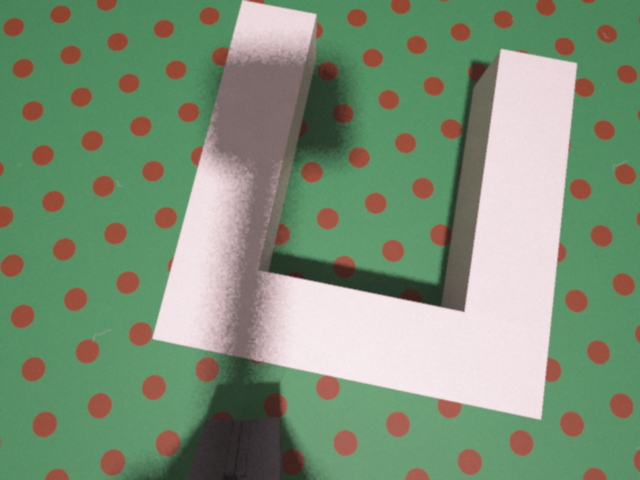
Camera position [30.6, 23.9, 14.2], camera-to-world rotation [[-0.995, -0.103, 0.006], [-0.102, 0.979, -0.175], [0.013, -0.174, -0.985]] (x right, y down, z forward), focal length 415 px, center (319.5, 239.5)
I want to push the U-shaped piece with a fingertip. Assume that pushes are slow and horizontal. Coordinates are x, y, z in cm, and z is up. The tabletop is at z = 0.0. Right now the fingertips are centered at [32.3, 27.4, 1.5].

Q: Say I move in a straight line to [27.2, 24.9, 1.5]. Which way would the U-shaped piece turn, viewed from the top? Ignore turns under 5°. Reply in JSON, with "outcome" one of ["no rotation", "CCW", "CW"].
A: {"outcome": "CCW"}
